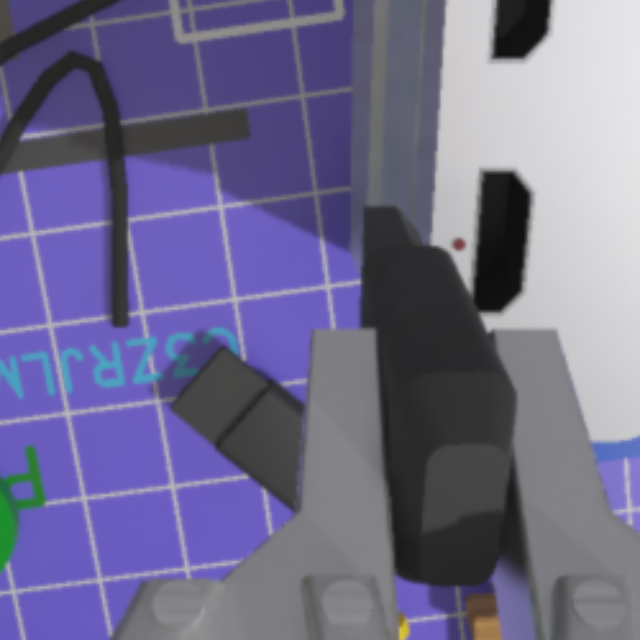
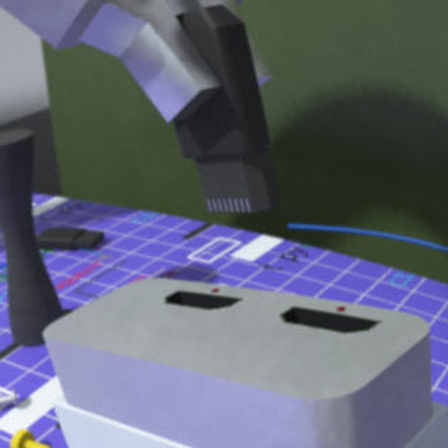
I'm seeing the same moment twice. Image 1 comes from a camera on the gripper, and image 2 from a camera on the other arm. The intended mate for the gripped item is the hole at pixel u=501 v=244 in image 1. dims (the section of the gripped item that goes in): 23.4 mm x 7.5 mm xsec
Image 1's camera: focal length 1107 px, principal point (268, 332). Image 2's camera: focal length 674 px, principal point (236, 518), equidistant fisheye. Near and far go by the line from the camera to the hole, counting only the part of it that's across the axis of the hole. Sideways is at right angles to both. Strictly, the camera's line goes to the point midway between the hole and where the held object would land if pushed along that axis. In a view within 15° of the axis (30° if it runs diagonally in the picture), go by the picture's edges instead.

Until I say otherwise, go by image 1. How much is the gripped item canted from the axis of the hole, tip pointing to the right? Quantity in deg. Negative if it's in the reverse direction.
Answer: -1

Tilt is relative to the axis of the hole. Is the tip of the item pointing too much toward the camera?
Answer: Yes

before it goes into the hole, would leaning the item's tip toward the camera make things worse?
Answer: yes

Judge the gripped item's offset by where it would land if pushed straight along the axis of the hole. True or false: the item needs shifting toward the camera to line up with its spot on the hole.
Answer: False

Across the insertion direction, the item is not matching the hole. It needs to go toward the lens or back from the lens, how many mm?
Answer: Back from the lens, 9.4 mm.
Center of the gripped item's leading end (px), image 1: (387, 283)
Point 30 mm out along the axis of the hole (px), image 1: (544, 324)
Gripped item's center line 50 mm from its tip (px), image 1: (451, 483)
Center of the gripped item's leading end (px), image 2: (239, 208)
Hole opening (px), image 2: (198, 300)
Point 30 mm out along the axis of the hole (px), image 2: (174, 193)
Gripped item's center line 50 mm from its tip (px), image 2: (197, 32)
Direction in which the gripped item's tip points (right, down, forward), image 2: [0.21, 0.75, 0.63]
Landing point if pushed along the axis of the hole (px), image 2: (251, 274)
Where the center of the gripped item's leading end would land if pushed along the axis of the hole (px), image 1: (374, 234)

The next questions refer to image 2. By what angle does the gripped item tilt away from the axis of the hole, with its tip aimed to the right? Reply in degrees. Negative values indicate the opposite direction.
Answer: 2

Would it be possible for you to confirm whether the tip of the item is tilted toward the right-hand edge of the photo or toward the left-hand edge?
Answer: It is tilted toward the right-hand edge.
